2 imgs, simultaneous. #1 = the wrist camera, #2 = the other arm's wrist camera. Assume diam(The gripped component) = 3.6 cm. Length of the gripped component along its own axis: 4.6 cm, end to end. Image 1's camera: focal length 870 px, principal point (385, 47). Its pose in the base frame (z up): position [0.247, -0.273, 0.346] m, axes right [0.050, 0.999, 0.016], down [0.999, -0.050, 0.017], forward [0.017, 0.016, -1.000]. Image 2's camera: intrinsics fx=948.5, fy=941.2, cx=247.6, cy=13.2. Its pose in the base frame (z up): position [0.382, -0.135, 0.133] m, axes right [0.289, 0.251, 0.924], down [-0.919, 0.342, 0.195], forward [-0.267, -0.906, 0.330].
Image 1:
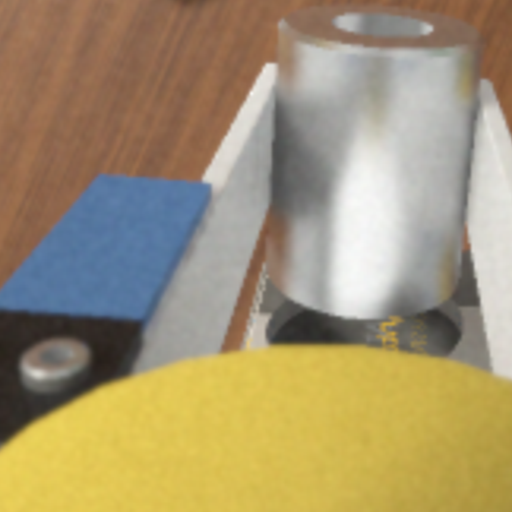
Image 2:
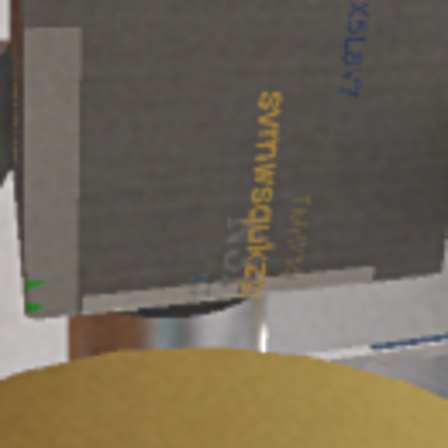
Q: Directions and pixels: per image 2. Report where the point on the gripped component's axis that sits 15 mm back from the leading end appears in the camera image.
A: (167, 339)

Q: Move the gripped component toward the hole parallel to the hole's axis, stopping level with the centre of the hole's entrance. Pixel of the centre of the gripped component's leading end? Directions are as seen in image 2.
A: (171, 215)

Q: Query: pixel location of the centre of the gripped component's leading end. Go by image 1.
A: (363, 266)

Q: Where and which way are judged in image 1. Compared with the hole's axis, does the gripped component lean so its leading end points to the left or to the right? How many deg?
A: Left, 7 deg

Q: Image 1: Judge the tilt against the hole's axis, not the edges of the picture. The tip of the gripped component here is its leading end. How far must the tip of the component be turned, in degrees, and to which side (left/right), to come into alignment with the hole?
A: 7 degrees, right

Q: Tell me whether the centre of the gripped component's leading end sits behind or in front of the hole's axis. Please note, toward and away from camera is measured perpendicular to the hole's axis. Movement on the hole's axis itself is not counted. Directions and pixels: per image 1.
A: Behind

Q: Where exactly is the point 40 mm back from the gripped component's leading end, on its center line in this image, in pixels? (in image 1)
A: (379, 60)

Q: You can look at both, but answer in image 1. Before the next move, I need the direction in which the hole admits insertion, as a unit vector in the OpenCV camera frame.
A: [0.04, 0.97, 0.24]

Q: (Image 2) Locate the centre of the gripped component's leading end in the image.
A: (168, 264)

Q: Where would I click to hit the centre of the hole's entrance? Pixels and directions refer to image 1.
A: (364, 323)

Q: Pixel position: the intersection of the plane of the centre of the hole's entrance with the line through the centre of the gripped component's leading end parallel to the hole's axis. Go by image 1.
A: (365, 314)

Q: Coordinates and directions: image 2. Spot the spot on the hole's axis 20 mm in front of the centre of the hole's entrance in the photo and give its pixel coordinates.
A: (181, 308)

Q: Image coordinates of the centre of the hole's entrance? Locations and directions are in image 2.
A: (187, 213)

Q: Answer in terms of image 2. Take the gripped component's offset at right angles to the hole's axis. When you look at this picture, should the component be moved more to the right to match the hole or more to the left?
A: right
